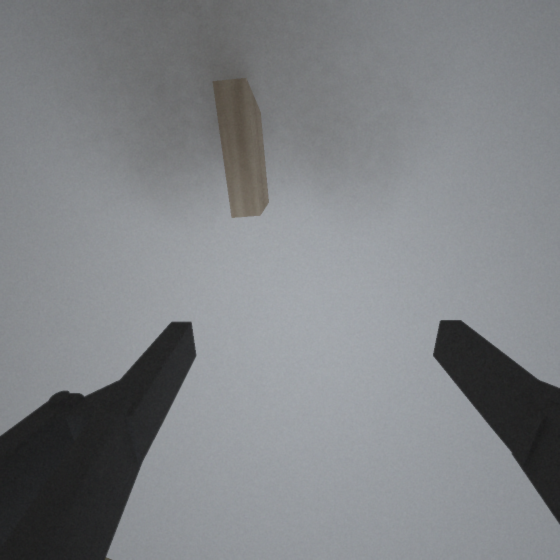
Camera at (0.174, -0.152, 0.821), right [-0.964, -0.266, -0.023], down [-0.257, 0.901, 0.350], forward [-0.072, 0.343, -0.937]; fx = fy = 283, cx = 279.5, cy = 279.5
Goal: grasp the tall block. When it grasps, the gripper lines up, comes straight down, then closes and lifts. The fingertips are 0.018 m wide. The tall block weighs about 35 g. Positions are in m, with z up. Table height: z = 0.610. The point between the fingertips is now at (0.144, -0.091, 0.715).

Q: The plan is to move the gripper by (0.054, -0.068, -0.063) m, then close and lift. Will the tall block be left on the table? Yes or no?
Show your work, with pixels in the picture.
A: Open fingertips: (152, 149) and (343, 145)
Their height above the table: 0.042 m
Way in: clear.
The fingers overlap it by 0.028 m from their tips.
Width at the pads: 0.014 m
Once gripped, the pads press on it head-on.
Weight: about 35 g
Center of mass: (248, 157), 0.005 m horizontally from the middle of where it's gripped
The pads can hold that.
Answer: No

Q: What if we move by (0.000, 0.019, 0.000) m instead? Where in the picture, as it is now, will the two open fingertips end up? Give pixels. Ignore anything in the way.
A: (187, 373) and (416, 374)

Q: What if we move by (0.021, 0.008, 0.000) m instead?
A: (143, 342) and (381, 341)

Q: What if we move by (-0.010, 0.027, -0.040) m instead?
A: (223, 344) and (397, 344)
